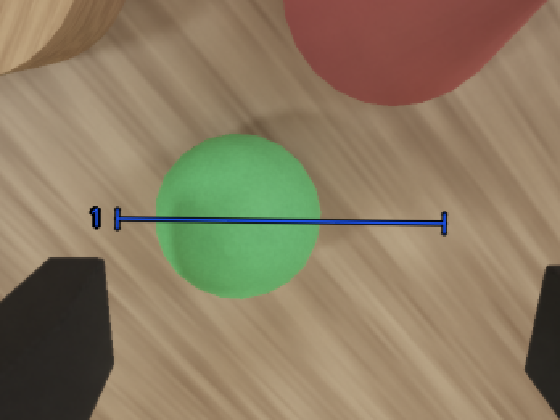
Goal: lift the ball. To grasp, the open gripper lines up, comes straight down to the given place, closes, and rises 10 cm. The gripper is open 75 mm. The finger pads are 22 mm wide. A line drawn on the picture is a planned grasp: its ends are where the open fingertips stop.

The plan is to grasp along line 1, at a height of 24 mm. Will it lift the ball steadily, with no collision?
Yes
